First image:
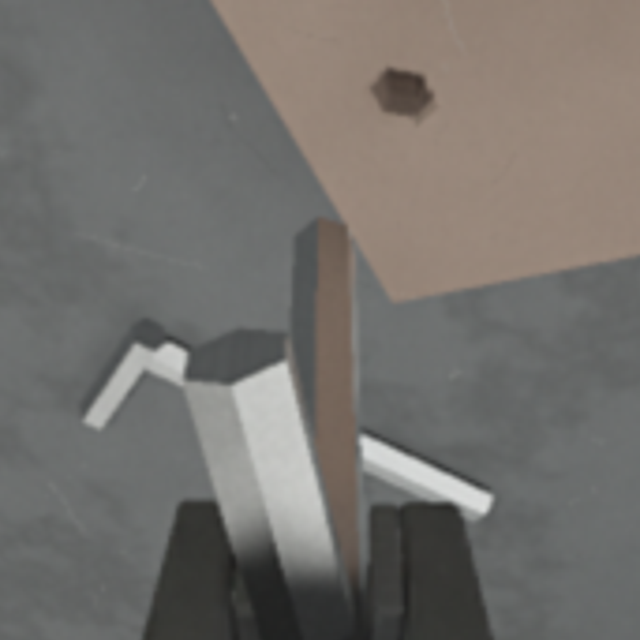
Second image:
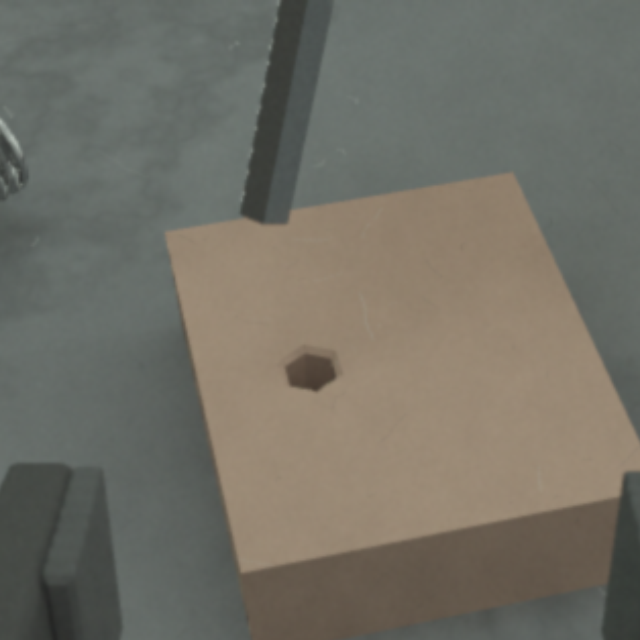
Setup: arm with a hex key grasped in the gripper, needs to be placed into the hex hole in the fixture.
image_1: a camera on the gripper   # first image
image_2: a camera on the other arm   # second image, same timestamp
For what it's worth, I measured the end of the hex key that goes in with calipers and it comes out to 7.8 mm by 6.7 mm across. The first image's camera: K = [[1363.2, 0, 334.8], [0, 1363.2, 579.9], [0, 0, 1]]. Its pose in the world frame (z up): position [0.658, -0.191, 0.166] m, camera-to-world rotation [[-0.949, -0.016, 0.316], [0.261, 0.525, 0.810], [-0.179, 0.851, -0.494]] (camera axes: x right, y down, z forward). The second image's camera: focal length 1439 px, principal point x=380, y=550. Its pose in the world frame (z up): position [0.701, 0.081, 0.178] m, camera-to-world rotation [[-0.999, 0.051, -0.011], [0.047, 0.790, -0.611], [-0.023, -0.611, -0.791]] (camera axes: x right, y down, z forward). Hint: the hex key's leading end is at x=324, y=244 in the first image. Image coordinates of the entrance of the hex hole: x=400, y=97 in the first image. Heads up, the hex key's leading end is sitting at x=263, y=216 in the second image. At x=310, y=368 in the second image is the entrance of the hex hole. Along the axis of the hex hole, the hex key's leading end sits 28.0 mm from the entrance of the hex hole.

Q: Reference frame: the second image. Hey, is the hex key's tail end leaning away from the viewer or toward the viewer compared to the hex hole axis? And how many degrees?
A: 18.5° away

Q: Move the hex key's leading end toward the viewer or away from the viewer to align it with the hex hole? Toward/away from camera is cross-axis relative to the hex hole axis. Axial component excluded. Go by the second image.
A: toward

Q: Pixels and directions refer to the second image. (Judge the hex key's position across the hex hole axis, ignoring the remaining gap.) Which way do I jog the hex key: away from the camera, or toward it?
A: toward

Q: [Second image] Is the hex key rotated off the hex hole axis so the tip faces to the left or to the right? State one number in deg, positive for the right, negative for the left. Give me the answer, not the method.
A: -16.5

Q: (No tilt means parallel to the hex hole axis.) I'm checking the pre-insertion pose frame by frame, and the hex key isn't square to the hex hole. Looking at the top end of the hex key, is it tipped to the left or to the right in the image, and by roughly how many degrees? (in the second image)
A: To the right, about 16.5°

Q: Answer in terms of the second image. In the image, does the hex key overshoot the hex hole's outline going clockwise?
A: Yes.

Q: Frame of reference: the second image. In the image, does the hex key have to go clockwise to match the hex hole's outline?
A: No.
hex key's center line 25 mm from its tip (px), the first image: x=324, y=339
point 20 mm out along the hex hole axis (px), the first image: x=375, y=205
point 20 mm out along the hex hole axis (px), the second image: x=301, y=268
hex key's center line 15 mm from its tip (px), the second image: x=284, y=110
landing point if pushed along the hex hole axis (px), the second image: x=279, y=361
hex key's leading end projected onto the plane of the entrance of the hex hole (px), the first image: x=363, y=90

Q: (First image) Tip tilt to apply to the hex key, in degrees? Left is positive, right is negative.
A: -6.1°

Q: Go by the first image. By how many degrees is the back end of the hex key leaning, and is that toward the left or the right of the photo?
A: 6.1°, toward the right.
